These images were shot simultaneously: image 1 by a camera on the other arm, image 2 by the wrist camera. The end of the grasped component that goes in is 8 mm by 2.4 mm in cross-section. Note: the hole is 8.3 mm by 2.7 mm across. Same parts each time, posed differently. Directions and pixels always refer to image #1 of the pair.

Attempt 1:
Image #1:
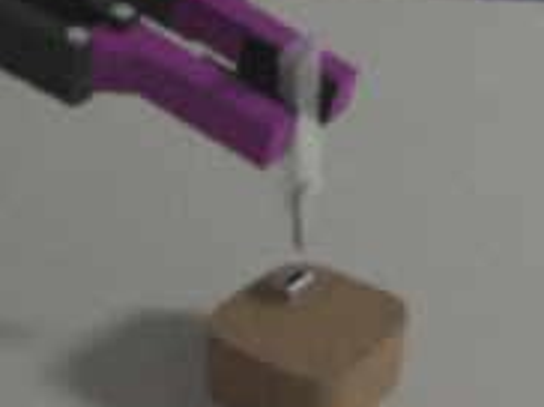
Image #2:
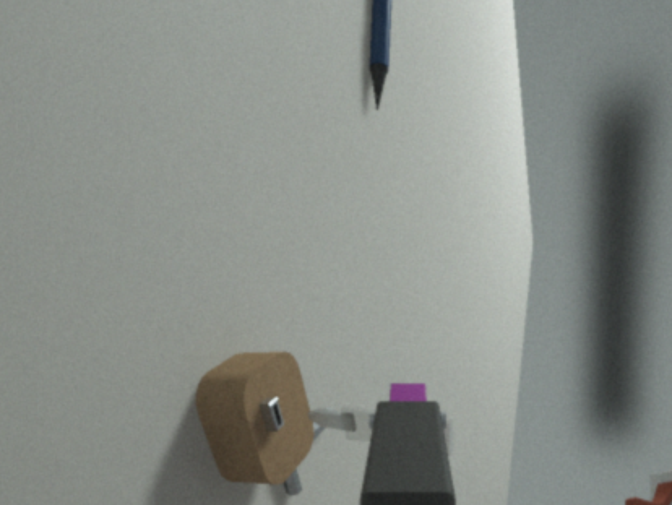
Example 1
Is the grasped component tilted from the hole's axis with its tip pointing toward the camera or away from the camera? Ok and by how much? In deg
Away, 6.9 degrees
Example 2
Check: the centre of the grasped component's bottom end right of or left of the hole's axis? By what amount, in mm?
Right, 1.6 mm
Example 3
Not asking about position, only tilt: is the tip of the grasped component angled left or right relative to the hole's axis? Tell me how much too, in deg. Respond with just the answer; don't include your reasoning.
Right, 4.3 degrees
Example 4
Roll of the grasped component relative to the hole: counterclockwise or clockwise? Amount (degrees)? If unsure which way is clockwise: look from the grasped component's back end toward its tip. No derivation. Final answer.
Counterclockwise, 14.5 degrees
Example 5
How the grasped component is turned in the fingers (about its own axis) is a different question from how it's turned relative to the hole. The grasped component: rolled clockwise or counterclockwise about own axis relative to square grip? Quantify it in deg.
Counterclockwise, 14.5 degrees

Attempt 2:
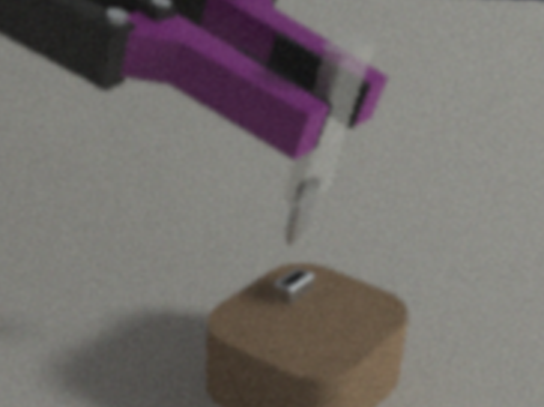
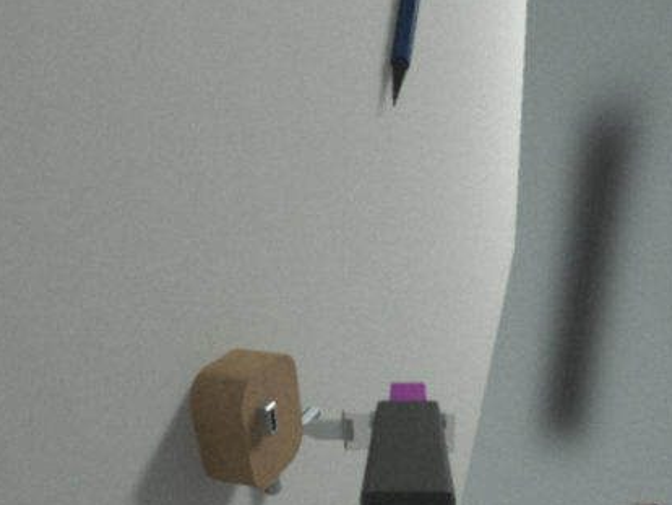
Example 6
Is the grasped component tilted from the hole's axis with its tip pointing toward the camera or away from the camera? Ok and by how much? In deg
Away, 4.4 degrees
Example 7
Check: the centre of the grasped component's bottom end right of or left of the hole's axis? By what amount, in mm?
Left, 1.2 mm
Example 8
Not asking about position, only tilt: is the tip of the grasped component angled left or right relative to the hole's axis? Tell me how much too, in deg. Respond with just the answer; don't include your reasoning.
Left, 10.2 degrees

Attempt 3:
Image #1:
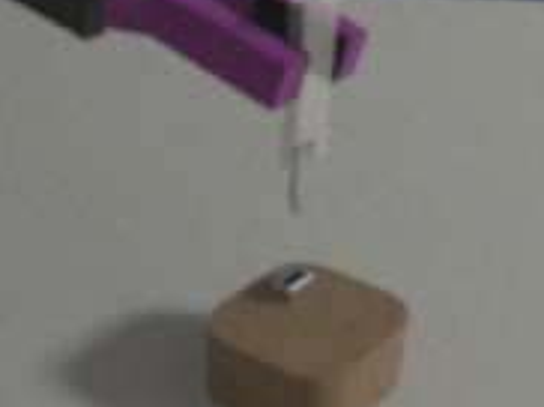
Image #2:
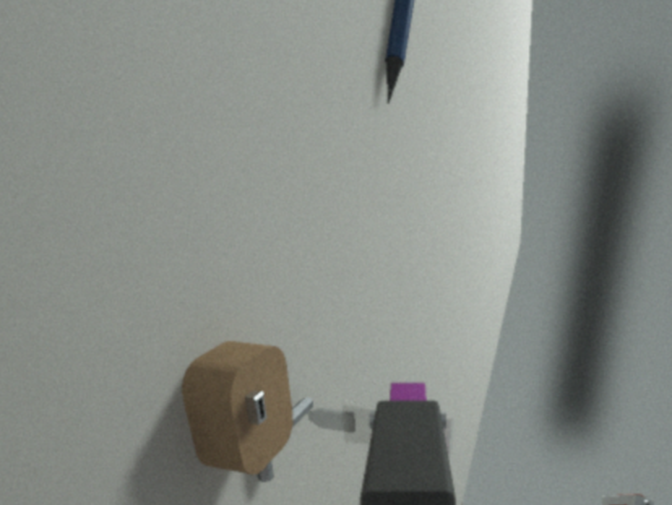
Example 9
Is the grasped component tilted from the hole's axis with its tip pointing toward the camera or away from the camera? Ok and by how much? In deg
0.0 degrees
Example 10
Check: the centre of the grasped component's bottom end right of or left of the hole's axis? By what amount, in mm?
0.0 mm
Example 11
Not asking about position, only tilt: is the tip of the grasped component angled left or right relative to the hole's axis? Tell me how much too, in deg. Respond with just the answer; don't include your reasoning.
0.0 degrees
